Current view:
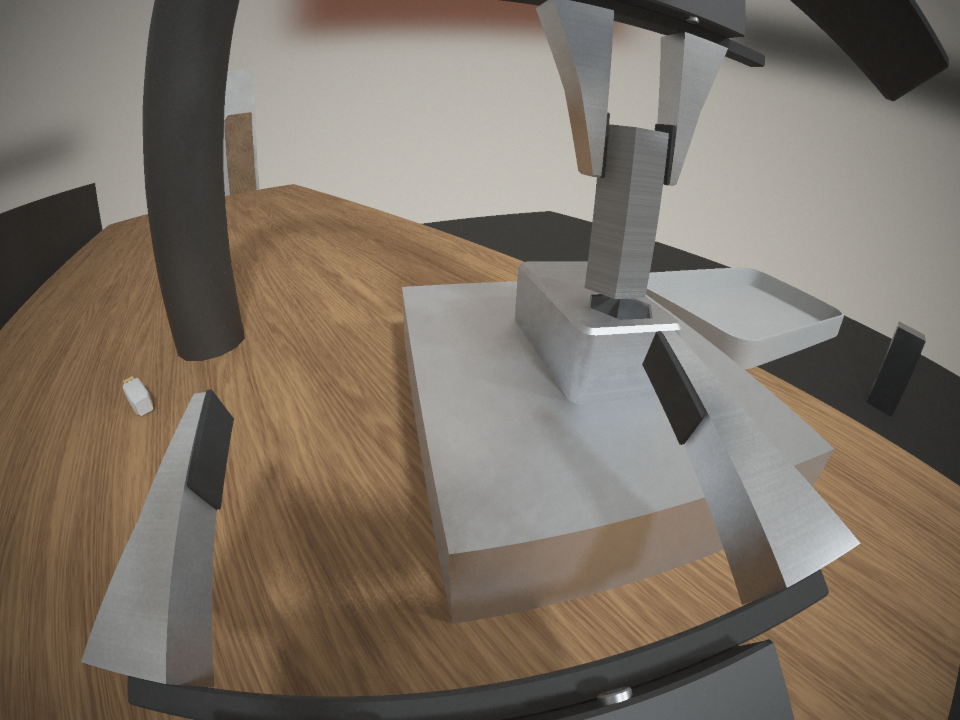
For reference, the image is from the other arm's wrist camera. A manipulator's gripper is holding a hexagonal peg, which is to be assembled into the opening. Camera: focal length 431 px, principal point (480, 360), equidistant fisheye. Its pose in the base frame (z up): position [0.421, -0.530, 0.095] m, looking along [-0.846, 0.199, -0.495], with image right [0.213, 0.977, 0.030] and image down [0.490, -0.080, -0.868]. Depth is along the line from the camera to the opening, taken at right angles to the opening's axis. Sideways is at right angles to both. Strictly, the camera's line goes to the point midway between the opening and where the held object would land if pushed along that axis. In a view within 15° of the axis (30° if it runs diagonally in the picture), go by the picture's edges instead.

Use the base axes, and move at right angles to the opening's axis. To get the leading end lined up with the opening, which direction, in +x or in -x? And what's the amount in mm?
+x, 3.5 mm

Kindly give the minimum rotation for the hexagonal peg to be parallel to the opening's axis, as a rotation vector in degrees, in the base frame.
[0, 0, 0]

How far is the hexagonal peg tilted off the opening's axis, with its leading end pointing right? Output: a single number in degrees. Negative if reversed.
0

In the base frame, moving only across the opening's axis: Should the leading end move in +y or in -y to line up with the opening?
+y

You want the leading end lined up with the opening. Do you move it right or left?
right

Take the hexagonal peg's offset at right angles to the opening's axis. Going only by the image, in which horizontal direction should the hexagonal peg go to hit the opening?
Rightward

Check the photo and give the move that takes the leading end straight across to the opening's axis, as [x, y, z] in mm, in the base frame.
[3.5, 2.1, 0.0]

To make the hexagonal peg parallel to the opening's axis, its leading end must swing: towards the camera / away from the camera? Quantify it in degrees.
0°

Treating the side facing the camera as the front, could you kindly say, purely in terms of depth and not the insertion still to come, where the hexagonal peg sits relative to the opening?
Behind it

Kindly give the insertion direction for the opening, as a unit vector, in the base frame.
[0.00, 0.00, -1.00]

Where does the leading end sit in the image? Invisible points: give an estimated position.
(615, 287)

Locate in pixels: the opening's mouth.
(620, 305)

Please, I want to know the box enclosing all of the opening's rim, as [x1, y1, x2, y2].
[590, 294, 650, 318]

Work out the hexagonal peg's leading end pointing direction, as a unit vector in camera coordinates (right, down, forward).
[-0.03, 0.87, 0.50]

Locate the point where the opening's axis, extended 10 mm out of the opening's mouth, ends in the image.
(624, 282)

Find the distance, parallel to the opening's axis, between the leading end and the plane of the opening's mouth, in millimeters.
6.8 mm

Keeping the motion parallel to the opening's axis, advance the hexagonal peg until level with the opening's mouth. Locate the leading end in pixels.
(612, 302)

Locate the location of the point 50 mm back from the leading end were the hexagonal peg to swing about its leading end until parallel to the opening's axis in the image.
(630, 165)
